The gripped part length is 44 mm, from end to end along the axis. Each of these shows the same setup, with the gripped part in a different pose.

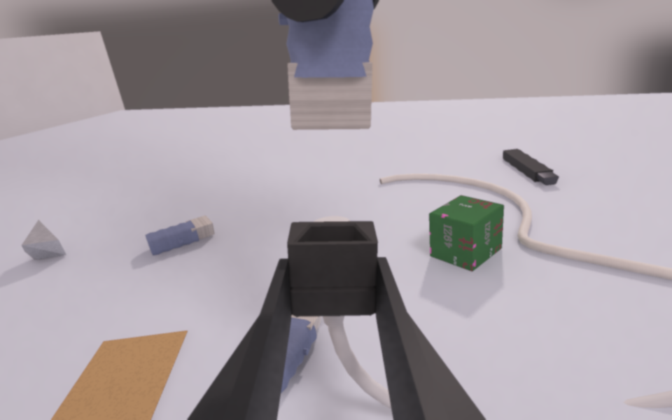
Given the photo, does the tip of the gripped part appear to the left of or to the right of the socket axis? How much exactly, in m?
0.000 m
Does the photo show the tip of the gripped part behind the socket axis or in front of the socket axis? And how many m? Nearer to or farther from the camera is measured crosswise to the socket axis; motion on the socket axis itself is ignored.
0.000 m
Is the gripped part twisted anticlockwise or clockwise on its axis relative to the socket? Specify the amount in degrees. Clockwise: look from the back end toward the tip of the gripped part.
0°

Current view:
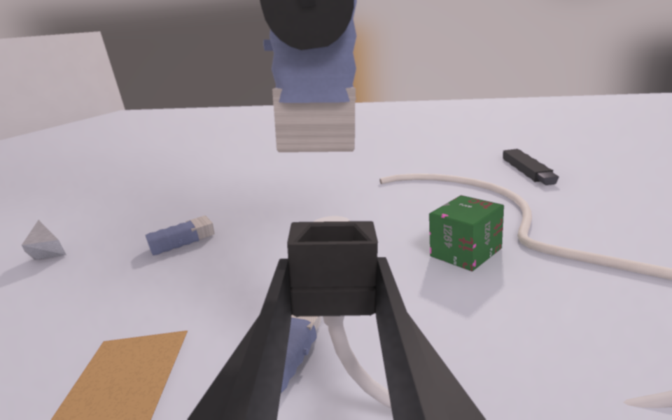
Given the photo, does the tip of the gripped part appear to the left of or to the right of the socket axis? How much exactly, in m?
Left, 0.004 m
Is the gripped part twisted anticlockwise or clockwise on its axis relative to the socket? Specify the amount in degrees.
0°

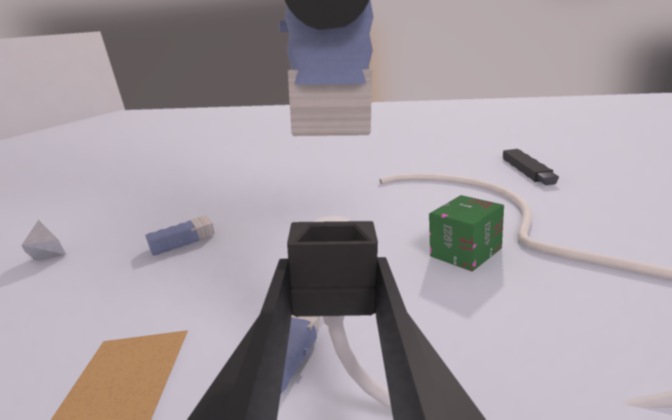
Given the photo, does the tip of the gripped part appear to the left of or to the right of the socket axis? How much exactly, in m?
0.000 m
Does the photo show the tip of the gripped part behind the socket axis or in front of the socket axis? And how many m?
0.000 m
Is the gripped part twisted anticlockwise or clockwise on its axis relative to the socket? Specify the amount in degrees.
0°

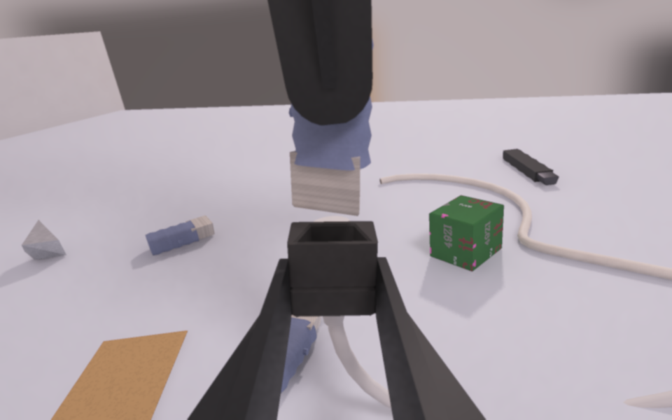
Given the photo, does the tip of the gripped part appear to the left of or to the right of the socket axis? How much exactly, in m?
0.000 m
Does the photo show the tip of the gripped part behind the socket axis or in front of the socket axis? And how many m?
0.000 m
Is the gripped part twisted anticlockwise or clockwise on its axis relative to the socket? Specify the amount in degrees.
Clockwise, 23°

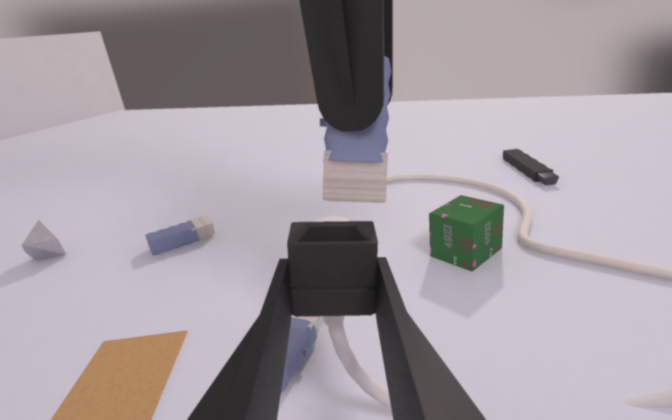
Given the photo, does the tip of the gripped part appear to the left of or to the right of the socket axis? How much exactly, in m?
Right, 0.006 m
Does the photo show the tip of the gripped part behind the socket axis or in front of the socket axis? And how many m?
Behind, 0.016 m
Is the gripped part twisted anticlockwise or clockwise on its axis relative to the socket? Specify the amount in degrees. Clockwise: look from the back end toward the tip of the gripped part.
Clockwise, 1°

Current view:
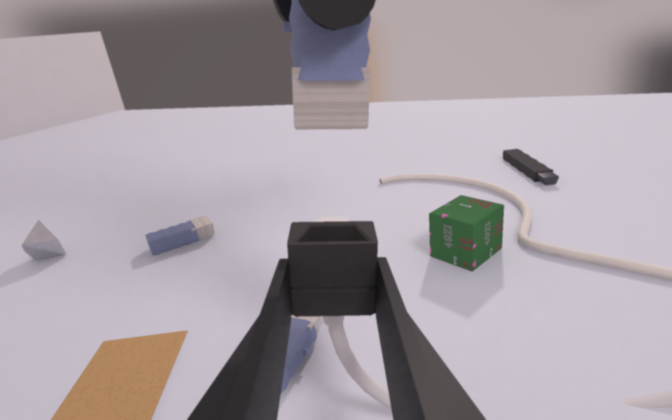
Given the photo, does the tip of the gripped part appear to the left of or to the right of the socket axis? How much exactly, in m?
0.000 m
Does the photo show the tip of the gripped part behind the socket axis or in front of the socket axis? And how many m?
Behind, 0.007 m
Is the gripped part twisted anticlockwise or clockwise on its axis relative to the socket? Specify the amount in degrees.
Anticlockwise, 2°

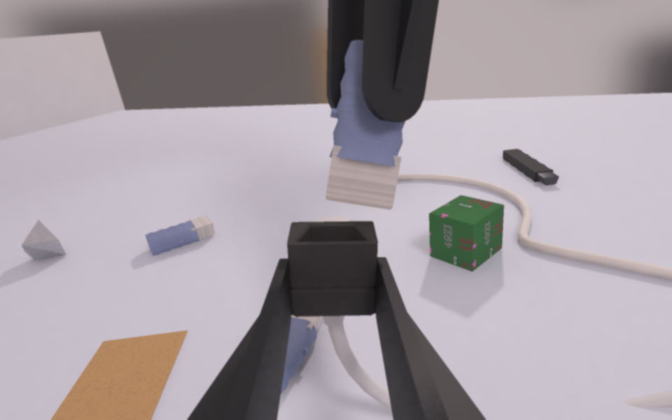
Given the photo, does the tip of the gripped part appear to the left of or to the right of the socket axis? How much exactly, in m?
Right, 0.007 m
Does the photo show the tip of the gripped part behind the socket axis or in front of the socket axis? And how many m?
Behind, 0.008 m
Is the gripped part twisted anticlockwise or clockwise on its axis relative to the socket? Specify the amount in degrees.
Anticlockwise, 2°

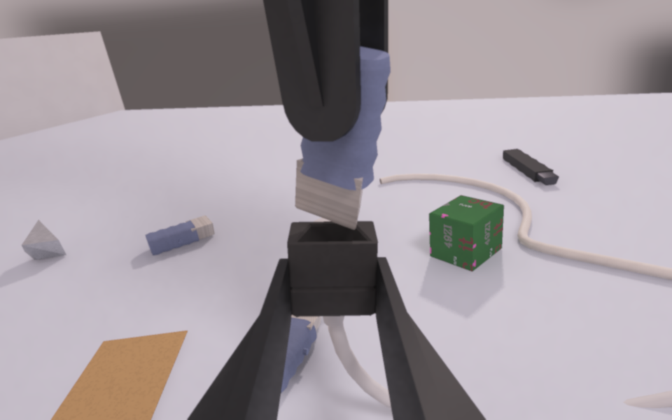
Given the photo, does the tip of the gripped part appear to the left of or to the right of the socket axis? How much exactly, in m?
0.000 m
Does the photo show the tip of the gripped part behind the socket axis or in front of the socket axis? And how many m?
Behind, 0.005 m
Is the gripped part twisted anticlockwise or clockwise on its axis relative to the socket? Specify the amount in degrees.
Clockwise, 28°
